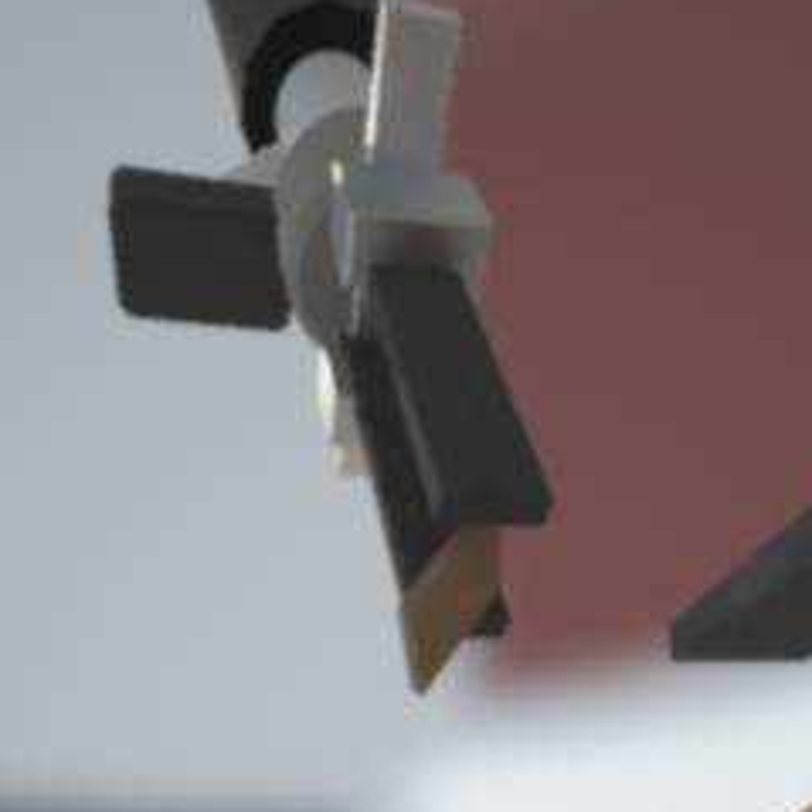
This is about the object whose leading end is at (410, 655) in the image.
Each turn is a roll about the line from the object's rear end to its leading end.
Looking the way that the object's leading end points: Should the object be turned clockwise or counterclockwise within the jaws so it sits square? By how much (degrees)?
counterclockwise, 13 degrees
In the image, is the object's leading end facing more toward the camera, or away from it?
toward
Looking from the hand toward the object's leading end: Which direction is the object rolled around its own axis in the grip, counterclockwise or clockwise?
clockwise
